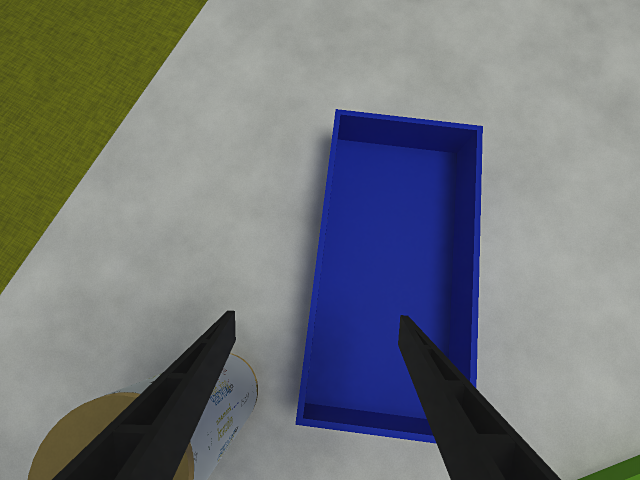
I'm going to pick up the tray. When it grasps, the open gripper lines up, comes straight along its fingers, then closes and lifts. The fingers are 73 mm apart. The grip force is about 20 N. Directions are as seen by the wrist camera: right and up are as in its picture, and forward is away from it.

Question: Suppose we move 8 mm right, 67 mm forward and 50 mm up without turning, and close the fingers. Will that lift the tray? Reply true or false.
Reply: false

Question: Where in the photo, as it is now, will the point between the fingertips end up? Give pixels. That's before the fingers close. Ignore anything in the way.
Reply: (330, 223)

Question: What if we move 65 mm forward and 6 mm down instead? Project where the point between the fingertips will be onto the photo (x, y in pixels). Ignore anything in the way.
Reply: (318, 310)

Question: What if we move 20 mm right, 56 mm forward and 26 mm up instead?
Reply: (350, 261)

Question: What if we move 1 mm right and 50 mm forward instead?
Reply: (319, 306)

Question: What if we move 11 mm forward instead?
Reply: (317, 322)
